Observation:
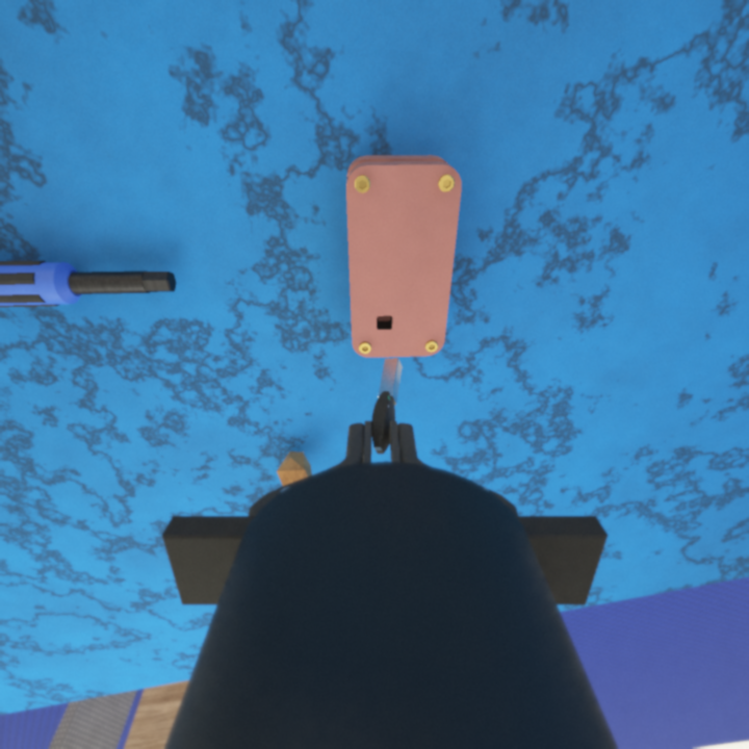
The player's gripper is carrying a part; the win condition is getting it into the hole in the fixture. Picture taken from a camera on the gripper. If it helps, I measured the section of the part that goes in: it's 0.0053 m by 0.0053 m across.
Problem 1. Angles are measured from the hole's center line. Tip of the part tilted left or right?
Right
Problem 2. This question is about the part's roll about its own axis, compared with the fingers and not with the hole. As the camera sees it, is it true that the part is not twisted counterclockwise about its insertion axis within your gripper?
No
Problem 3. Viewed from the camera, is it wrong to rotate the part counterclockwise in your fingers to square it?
Yes
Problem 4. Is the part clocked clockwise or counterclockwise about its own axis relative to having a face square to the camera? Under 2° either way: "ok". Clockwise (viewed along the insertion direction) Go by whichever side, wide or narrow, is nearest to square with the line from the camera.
counterclockwise
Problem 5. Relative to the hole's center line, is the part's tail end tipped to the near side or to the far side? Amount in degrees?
far side, 14.8°
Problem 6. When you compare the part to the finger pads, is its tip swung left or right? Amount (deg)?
right, 8.8°
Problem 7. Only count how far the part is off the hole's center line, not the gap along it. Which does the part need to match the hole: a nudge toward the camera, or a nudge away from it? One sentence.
It needs a nudge toward the camera.
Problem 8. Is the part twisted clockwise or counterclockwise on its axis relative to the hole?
counterclockwise
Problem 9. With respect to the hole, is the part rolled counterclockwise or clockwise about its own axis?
counterclockwise
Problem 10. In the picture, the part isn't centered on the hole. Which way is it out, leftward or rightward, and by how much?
Rightward, 1 mm
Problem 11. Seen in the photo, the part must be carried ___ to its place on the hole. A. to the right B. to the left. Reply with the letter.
B
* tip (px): (393, 362)
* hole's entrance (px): (384, 322)
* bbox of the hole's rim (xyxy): [377, 316, 392, 329]
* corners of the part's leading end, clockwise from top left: (384, 358), (398, 357), (402, 366), (388, 368)
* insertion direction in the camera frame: [-0.04, -0.58, 0.81]
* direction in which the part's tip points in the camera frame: [0.15, -0.78, 0.61]
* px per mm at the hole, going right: 2.4
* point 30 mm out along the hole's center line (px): (390, 363)
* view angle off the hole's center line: 28.5°
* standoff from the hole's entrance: 27 mm
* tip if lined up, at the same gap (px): (389, 358)
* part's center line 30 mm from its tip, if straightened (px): (401, 418)
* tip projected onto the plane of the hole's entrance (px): (388, 326)
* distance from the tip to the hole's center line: 2 mm
